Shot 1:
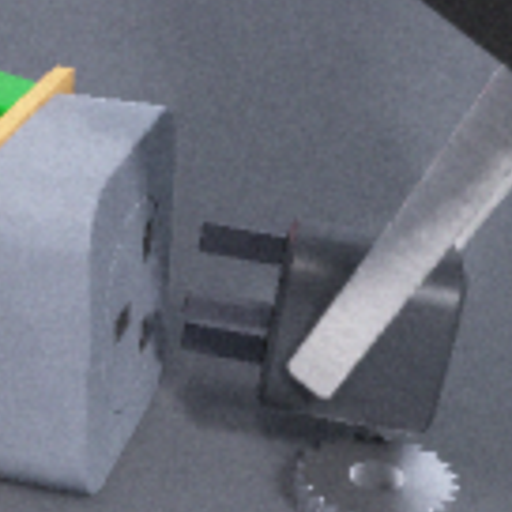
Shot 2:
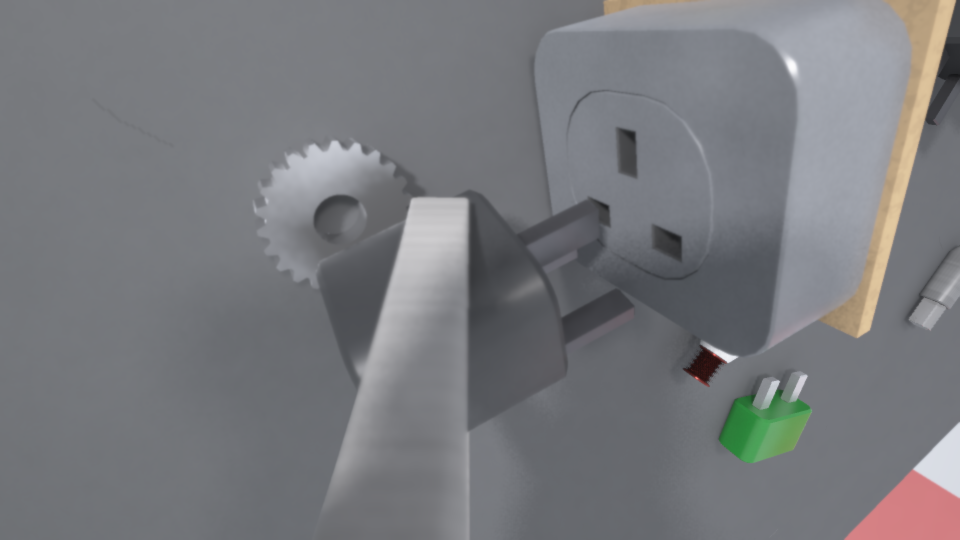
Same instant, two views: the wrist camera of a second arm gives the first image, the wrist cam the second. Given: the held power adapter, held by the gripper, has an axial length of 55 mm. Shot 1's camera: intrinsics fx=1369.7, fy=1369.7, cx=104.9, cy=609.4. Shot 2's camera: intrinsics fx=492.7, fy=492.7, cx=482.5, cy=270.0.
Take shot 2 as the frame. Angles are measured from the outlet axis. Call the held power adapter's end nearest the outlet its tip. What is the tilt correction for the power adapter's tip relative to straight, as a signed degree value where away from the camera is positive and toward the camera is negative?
+8.8°
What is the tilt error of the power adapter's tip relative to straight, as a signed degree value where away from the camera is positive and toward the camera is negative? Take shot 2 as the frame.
-8.8°
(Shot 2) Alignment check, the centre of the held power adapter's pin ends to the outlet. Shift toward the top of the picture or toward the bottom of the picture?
Up
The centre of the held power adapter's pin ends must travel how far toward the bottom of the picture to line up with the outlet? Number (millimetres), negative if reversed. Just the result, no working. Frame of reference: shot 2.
-8.4
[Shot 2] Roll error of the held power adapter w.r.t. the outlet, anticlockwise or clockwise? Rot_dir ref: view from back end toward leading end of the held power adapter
Clockwise
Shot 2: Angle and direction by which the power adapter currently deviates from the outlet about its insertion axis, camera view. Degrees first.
15.3° clockwise
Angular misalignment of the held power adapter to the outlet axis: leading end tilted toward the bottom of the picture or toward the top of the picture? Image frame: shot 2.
Up
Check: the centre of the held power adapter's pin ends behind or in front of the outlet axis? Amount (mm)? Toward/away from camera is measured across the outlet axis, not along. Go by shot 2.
5.1 mm behind
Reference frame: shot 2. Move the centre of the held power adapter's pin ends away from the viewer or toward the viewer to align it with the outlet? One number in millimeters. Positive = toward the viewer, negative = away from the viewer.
5.1
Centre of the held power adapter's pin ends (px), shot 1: (188, 293)
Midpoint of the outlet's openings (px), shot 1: (133, 307)
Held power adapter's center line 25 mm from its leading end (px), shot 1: (302, 314)
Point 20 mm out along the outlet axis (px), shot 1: (224, 322)
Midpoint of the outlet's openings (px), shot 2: (628, 186)
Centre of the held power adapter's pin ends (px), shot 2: (596, 242)
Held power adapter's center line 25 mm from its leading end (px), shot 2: (495, 294)
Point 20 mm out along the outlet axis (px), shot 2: (550, 218)
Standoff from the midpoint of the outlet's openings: 9.5 mm
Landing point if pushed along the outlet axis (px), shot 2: (630, 227)
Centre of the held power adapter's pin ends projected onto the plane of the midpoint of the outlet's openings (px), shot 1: (146, 287)
